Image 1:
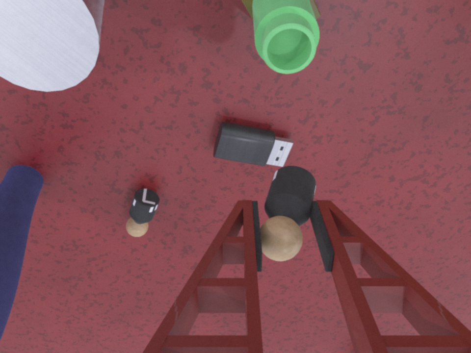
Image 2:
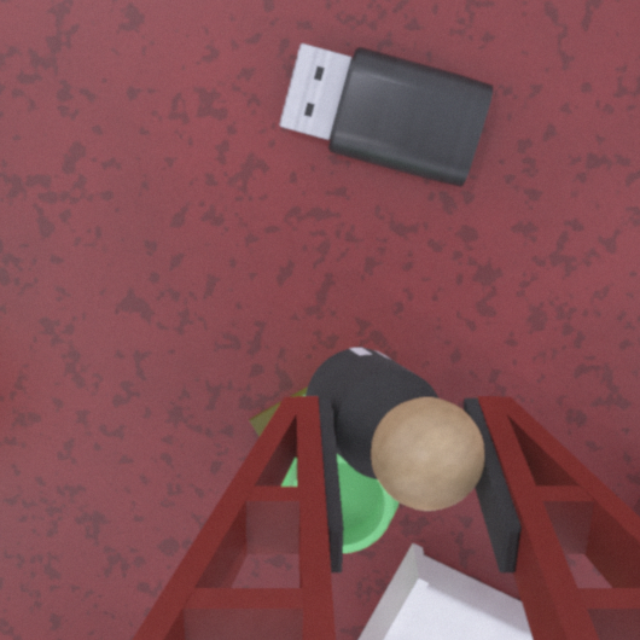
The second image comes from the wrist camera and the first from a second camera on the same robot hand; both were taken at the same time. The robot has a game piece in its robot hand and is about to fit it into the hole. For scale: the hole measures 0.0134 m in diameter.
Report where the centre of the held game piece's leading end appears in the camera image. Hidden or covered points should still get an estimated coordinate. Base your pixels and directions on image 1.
(294, 181)

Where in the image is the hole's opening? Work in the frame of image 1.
(289, 50)

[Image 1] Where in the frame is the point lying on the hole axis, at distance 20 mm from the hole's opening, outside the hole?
(296, 85)

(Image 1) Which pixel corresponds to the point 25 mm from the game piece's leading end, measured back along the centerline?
(277, 248)

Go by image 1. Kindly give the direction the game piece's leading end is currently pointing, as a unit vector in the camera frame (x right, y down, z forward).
[0.27, -0.65, 0.71]

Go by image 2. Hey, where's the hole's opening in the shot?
(341, 504)

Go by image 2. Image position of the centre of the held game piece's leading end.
(353, 397)

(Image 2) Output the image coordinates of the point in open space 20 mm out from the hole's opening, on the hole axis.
(350, 556)

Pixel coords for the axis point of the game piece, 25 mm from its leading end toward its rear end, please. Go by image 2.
(440, 463)

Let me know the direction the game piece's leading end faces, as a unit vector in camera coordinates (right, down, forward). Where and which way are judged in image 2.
[-0.27, -0.20, 0.94]

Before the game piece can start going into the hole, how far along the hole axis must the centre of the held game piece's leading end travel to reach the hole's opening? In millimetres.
31.2 mm

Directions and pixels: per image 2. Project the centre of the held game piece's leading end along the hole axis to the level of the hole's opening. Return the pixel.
(338, 346)

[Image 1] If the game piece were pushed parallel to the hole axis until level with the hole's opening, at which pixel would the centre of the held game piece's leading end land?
(285, 118)

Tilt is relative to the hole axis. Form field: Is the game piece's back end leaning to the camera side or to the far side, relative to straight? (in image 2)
The back end leans 5° to the far side.

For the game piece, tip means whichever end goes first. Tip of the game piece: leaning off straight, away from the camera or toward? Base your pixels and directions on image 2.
Toward

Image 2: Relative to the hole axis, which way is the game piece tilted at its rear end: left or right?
right

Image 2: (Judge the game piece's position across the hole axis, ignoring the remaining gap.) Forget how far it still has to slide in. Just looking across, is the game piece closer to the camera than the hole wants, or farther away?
closer

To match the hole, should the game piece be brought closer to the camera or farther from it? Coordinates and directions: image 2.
Farther

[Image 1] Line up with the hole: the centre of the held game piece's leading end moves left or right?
right

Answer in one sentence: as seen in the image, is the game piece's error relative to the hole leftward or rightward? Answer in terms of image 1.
Its error is leftward.

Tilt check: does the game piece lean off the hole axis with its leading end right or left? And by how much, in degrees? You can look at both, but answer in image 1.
right, 15°

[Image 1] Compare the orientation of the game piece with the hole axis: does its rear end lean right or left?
left
